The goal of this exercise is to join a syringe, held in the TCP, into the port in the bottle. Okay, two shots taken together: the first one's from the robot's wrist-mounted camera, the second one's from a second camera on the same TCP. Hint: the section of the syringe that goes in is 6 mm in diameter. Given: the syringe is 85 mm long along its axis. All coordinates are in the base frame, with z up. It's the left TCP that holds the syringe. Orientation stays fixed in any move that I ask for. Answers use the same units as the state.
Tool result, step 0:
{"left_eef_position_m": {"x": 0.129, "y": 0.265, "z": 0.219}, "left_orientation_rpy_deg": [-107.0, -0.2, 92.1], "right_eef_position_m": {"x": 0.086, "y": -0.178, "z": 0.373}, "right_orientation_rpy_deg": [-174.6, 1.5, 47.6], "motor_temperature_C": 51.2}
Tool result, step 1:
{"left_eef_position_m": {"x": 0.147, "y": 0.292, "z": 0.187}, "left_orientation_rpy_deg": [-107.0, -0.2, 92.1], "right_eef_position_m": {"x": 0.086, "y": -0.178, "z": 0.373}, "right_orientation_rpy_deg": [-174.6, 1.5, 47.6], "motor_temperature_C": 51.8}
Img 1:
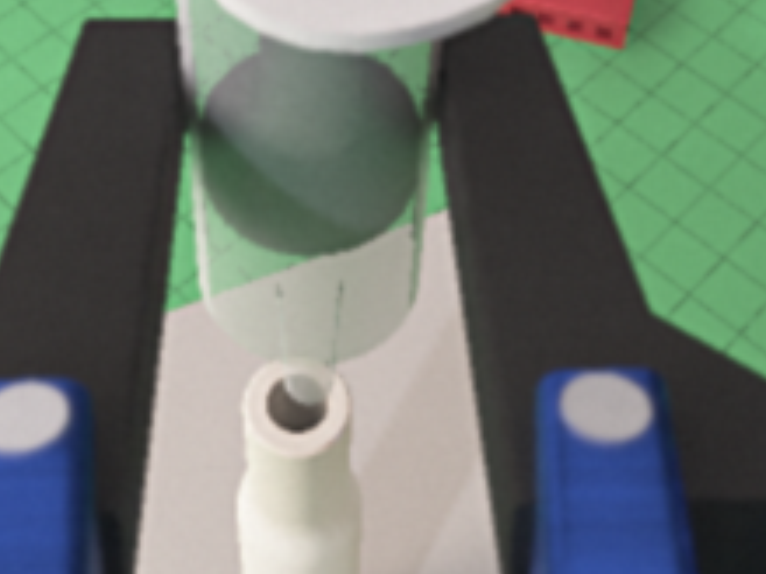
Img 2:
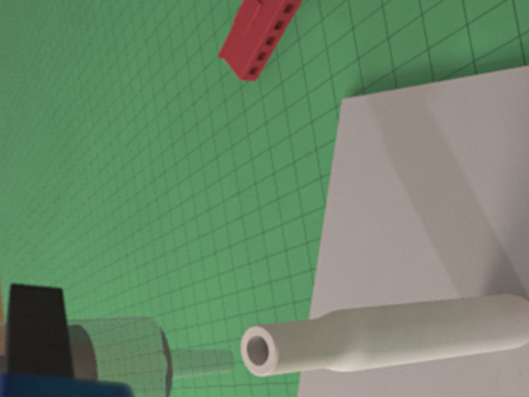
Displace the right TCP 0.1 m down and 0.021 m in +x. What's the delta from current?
{"x": 0.021, "y": 0.000, "z": -0.100}
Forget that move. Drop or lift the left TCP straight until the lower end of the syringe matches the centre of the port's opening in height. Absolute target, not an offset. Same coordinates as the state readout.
{"x": 0.147, "y": 0.292, "z": 0.176}
